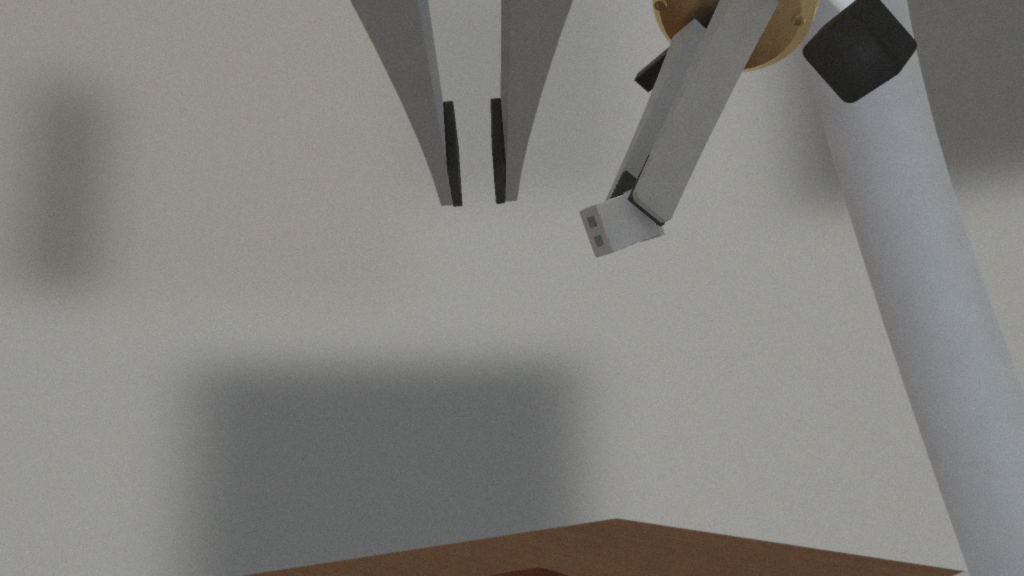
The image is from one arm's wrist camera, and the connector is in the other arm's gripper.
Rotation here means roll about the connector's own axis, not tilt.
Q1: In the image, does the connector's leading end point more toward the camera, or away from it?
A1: toward
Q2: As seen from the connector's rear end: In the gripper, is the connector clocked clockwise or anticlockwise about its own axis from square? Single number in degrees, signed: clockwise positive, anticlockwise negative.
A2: -8
